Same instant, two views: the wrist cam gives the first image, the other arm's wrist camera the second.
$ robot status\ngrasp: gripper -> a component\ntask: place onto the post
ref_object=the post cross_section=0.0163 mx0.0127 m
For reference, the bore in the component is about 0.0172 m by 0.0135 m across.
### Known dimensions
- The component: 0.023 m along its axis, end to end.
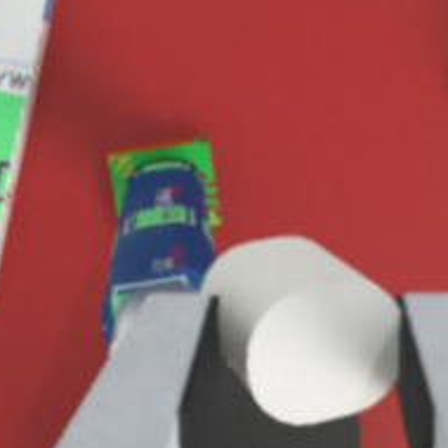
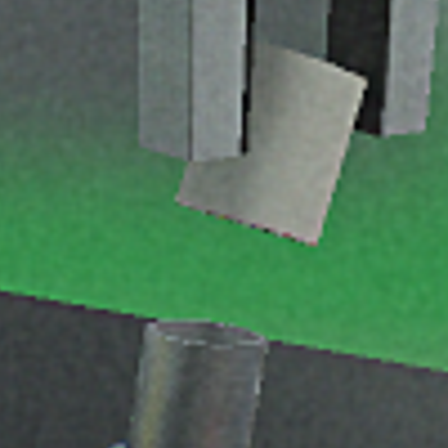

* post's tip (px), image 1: (163, 357)
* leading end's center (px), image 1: (269, 295)
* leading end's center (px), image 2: (245, 224)
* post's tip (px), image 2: (206, 332)
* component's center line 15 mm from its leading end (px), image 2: (278, 118)
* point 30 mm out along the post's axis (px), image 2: (243, 98)
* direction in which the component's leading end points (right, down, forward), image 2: [-0.30, 0.96, 0.01]
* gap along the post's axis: 11.3 mm
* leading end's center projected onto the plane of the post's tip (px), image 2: (232, 306)
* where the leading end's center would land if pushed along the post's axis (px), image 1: (261, 271)

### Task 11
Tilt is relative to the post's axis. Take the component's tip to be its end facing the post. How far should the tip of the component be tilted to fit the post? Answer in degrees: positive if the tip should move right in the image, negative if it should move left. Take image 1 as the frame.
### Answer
+12°

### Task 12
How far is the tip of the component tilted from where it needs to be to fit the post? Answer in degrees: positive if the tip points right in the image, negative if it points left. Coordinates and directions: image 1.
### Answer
-12°

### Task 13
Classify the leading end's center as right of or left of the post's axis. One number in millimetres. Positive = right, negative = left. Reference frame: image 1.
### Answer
16.8

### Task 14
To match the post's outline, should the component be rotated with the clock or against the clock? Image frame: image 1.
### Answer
against

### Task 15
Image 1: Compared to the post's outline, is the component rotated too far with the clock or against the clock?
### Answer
with

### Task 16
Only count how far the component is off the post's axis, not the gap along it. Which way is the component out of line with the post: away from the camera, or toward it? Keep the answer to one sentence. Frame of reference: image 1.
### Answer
It is out of line toward the camera.

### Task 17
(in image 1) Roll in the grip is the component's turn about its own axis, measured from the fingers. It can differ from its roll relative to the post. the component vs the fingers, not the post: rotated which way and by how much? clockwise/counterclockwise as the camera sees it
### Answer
counterclockwise, 4°

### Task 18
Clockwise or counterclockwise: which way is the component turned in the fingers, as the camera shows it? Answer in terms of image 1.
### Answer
counterclockwise

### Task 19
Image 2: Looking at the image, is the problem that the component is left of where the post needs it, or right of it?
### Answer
It's right of it.

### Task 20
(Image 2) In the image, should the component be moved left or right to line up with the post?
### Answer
Left
